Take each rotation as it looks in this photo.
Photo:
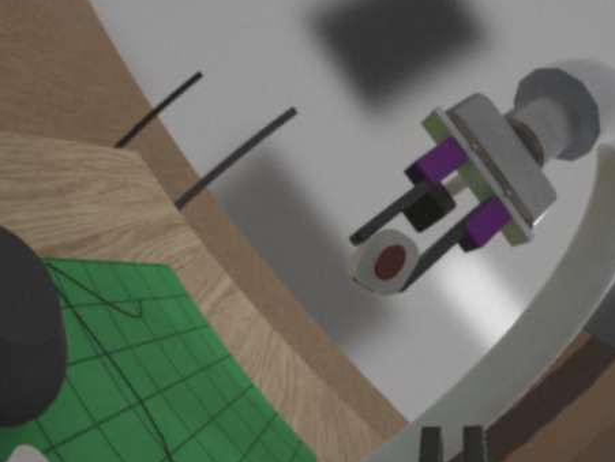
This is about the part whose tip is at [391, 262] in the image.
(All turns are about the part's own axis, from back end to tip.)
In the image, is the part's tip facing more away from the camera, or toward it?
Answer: Toward
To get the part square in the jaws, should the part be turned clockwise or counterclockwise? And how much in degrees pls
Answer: Clockwise, 19°
